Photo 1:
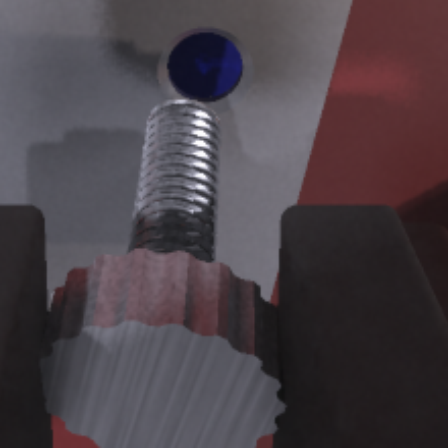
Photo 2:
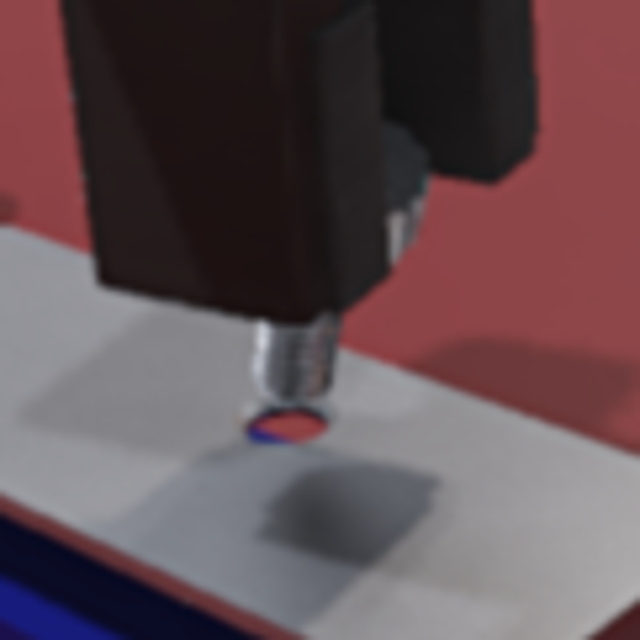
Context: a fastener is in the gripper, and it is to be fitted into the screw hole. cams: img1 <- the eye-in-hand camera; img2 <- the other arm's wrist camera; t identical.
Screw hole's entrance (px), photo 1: [205, 72]
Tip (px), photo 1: [184, 123]
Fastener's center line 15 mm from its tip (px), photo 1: [172, 250]
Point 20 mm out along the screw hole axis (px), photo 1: [217, 173]
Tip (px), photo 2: [292, 381]
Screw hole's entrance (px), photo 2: [285, 417]
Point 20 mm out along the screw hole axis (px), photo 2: [268, 239]
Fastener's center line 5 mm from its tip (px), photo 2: [298, 343]
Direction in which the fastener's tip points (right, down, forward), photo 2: [-0.08, 0.74, 0.67]
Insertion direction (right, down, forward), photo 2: [0.11, 0.88, 0.47]
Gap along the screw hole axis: 6.1 mm
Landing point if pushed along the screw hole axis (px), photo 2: [297, 435]
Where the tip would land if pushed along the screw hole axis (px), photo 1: [182, 96]

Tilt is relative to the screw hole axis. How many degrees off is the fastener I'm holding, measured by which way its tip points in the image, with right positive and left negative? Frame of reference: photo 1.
7.0°

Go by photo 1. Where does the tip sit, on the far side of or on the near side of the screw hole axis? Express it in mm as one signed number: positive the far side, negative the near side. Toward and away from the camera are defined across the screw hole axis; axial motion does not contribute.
+2.7

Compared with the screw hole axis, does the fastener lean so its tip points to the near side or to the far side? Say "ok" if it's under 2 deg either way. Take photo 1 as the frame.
Near side

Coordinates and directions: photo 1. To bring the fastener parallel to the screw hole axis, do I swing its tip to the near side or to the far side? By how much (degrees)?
Far side, 16.6 deg
